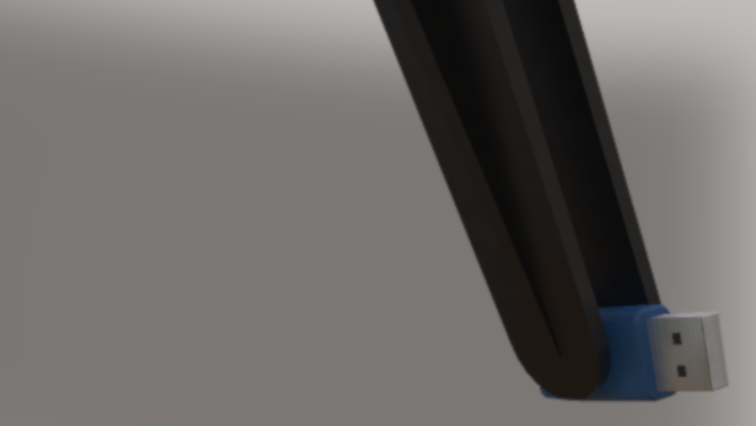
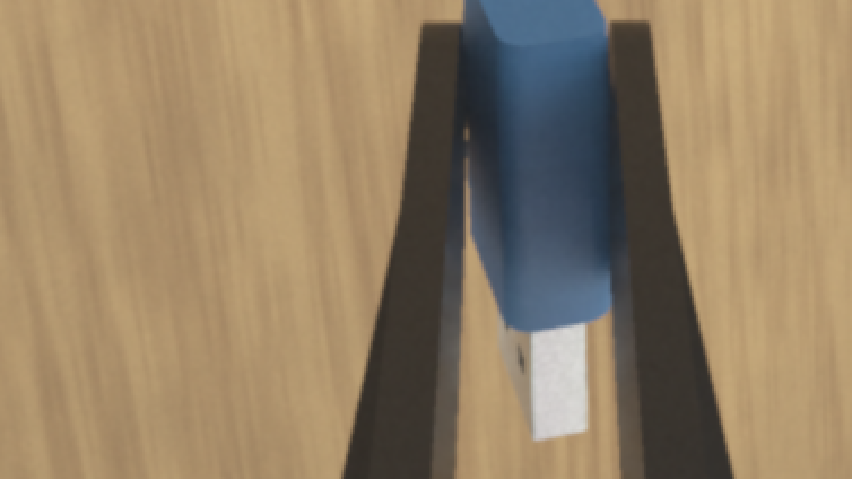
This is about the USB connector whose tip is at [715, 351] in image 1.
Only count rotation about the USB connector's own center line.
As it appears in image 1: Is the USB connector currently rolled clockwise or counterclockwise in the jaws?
clockwise

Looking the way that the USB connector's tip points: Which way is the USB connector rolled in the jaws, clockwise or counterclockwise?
counterclockwise

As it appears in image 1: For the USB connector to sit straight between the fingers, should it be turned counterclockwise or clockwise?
counterclockwise
